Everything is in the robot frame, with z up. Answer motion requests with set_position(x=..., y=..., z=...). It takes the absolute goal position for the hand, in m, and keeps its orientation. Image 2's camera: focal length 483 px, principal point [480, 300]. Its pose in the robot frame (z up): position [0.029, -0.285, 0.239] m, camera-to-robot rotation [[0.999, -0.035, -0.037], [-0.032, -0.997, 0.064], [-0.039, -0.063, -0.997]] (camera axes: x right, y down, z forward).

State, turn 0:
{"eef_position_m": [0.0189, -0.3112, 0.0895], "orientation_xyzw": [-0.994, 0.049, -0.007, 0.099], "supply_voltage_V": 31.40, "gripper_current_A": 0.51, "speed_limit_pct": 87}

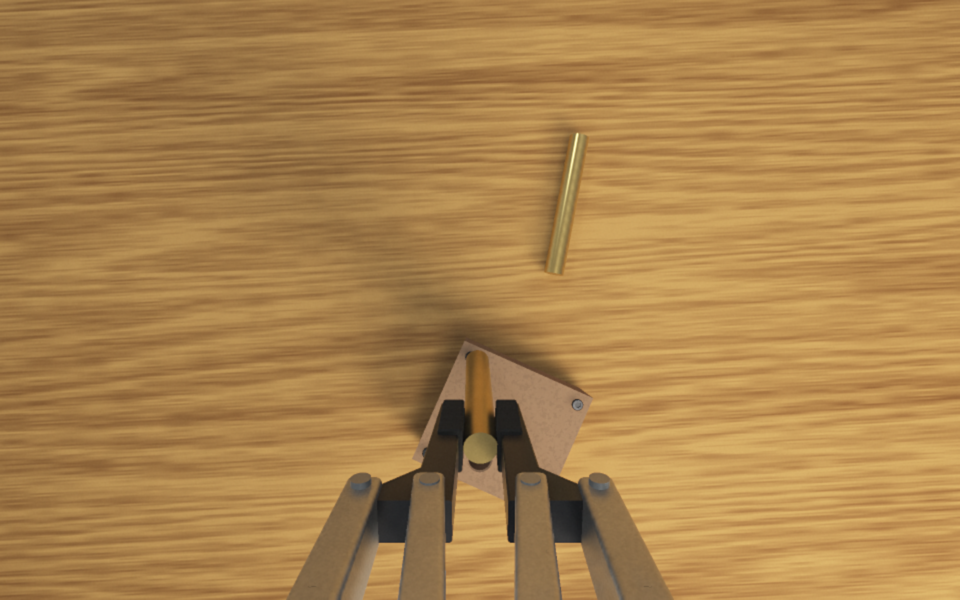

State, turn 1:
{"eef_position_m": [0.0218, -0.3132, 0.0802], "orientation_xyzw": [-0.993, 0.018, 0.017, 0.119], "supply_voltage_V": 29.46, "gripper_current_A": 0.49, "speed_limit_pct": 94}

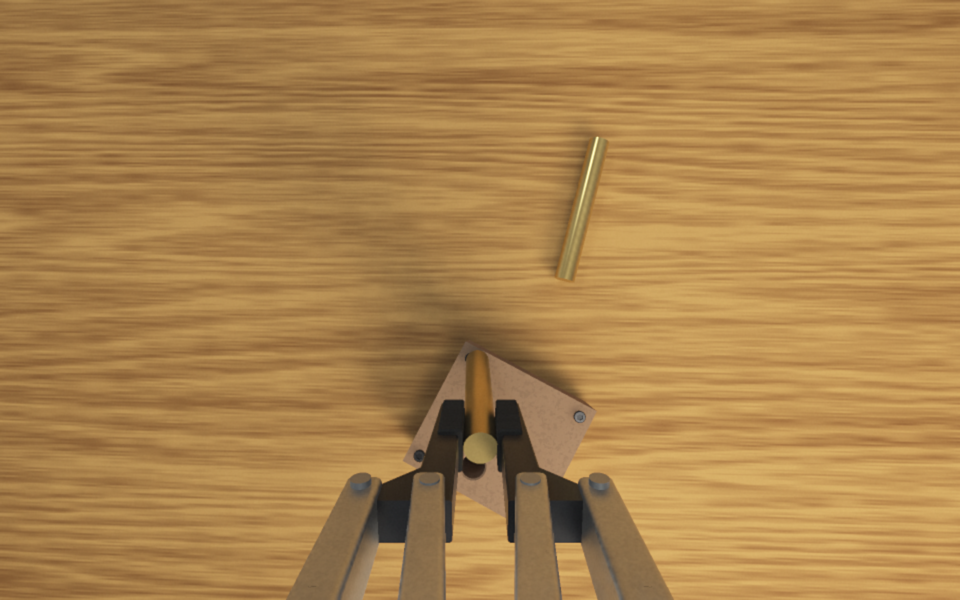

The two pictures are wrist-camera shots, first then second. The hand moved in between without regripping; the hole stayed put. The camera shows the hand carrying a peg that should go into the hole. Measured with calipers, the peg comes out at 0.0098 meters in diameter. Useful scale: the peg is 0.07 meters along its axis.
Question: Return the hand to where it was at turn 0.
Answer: set_position(x=0.0189, y=-0.3112, z=0.0895)
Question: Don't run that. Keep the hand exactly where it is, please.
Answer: set_position(x=0.0218, y=-0.3132, z=0.0802)
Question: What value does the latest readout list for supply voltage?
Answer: 29.46 V
